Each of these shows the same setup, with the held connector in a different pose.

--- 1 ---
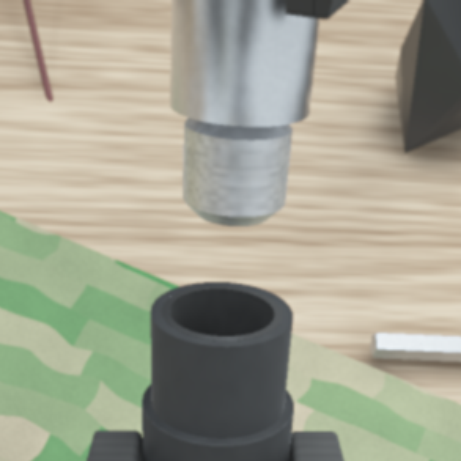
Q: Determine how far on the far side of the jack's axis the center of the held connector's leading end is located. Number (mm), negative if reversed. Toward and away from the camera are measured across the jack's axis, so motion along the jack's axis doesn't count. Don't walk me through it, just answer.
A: 6

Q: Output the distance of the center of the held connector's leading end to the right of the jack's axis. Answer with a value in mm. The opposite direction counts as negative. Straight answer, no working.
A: 1

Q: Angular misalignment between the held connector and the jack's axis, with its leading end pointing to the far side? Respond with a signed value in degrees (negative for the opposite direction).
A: -1.5
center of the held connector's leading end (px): [232, 214]
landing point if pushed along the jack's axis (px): [228, 295]

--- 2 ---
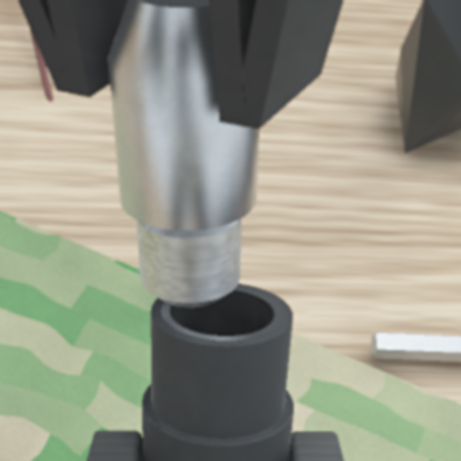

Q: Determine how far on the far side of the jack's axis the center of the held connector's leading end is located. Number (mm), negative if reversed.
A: 3

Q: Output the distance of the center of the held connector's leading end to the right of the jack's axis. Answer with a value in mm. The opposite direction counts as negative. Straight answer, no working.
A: -5

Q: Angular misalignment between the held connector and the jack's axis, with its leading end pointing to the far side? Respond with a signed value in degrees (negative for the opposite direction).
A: 7.1
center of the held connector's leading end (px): [190, 288]
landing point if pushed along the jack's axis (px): [190, 302]

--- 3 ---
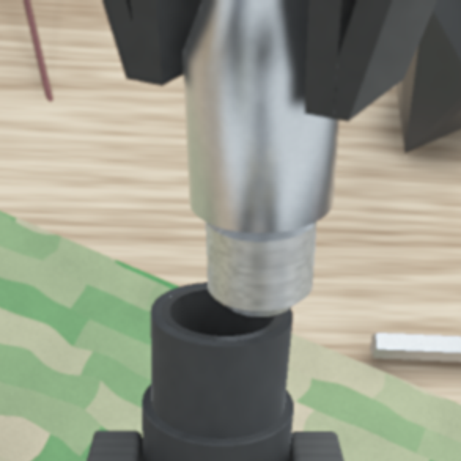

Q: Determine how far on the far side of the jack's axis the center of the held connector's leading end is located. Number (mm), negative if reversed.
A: -3

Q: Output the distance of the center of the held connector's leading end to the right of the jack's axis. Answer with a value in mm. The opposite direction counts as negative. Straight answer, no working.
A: 5

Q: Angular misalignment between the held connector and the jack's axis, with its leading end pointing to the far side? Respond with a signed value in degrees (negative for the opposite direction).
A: 5.1
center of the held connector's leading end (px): [259, 297]
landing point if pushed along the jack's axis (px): [258, 323]

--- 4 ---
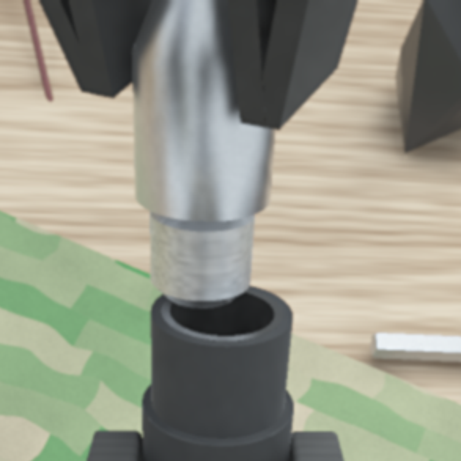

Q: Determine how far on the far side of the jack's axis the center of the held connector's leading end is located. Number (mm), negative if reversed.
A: 2

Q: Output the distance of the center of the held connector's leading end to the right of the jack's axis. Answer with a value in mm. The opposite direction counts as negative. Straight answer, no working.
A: -3

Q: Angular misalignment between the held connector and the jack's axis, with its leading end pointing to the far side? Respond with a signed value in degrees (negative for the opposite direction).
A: 0.0
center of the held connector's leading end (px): [200, 292]
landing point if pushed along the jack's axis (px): [200, 303]

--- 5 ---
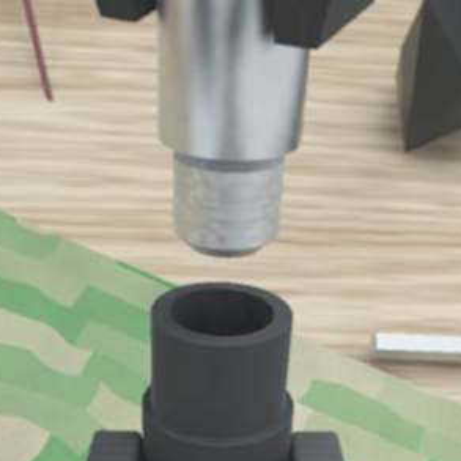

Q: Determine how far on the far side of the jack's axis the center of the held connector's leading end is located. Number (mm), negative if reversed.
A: 0

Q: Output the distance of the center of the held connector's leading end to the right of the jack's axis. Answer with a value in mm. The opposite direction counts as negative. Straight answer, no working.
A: 0

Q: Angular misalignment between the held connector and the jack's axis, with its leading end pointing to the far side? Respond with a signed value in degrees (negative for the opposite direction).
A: 0.0
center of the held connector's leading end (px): [225, 243]
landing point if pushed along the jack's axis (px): [222, 311]

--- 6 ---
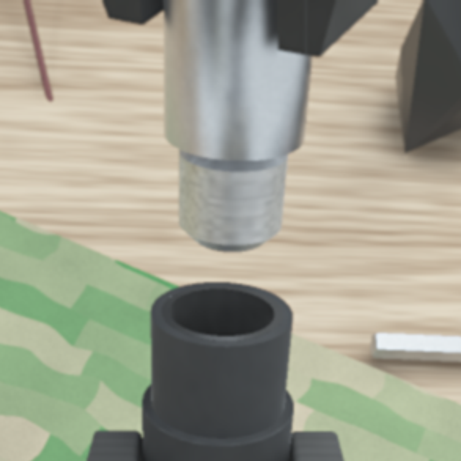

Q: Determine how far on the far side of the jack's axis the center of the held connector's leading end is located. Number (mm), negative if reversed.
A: 4

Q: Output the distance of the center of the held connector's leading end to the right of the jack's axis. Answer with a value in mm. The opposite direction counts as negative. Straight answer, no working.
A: 1

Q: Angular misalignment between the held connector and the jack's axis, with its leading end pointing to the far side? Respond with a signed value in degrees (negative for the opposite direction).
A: 2.8
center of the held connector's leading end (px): [229, 236]
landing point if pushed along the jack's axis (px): [226, 300]

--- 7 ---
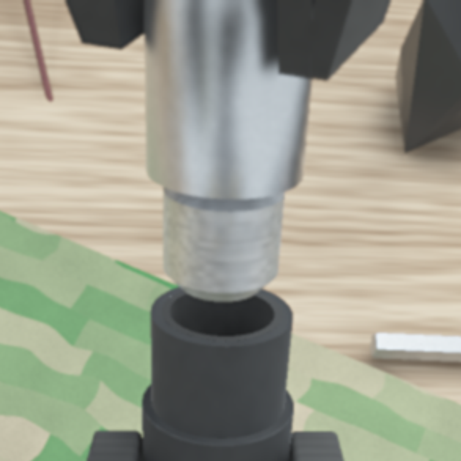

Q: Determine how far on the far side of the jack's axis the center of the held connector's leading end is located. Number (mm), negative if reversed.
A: -12

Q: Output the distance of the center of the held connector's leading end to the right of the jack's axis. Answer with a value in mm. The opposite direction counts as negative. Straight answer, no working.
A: 0

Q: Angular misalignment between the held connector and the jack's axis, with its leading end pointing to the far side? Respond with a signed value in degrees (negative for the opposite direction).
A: 0.0
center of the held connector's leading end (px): [220, 283]
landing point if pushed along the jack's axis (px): [217, 351]
